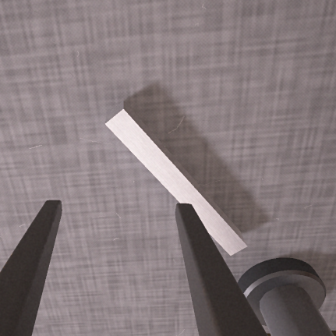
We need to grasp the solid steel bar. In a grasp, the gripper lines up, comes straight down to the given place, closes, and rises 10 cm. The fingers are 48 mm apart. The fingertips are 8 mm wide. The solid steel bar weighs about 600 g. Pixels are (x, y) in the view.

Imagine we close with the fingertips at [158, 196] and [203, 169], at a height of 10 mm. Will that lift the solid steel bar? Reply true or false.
true
